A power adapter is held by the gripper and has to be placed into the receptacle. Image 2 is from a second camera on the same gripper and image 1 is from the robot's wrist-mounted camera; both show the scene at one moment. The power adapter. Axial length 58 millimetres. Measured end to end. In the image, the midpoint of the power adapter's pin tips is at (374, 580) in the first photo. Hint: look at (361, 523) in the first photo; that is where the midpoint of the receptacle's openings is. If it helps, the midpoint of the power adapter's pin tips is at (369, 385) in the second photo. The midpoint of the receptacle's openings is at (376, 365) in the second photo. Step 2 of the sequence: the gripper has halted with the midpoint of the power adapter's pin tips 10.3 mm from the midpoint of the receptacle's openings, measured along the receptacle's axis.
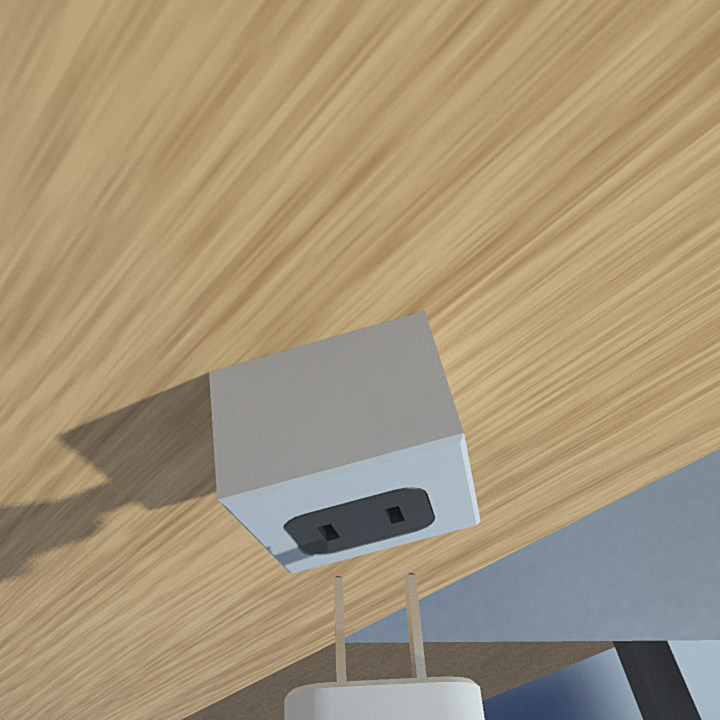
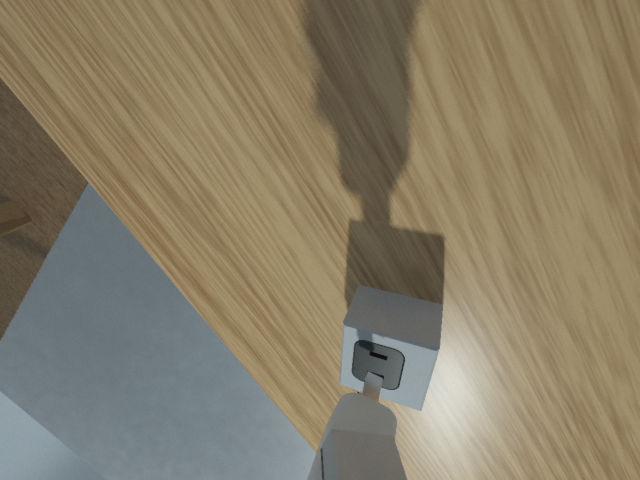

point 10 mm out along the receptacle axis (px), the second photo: (371, 385)

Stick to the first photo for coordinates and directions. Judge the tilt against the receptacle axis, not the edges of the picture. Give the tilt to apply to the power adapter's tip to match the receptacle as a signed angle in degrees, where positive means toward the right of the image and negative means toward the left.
-7°

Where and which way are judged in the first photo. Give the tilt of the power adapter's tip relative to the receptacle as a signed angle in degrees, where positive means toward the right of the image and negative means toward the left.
+7°
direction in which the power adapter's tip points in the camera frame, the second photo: [0.32, -0.38, 0.87]
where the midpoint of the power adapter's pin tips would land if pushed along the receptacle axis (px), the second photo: (374, 365)
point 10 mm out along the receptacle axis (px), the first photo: (372, 576)
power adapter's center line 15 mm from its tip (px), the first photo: (379, 671)
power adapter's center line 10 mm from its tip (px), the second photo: (364, 405)

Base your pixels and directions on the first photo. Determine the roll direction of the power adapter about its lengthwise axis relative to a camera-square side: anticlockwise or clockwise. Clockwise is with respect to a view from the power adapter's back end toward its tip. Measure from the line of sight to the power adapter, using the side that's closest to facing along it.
clockwise

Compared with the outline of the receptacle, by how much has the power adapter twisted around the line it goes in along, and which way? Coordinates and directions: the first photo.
Clockwise, 14°.
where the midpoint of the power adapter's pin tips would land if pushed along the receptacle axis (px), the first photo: (363, 525)
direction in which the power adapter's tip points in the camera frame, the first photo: [-0.05, -0.80, 0.60]
